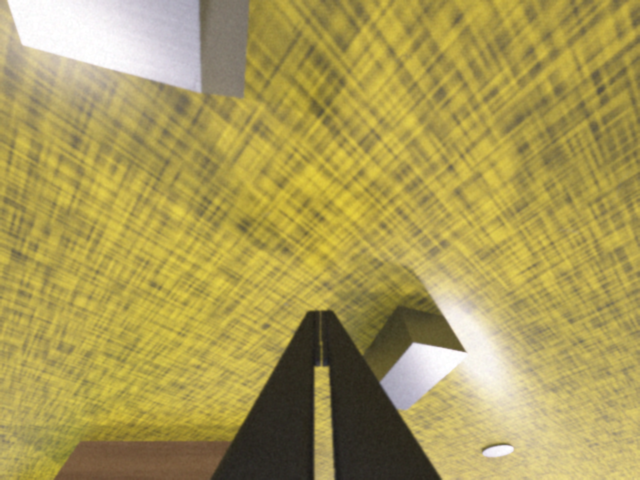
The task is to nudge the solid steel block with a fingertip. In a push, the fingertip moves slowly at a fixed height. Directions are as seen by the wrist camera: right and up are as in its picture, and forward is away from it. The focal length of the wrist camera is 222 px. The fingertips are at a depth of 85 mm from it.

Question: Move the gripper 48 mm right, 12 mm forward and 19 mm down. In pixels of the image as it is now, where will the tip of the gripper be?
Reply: (429, 347)

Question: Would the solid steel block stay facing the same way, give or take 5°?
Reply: No

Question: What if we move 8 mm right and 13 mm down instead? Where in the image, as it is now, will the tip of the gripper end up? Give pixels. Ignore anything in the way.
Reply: (340, 347)
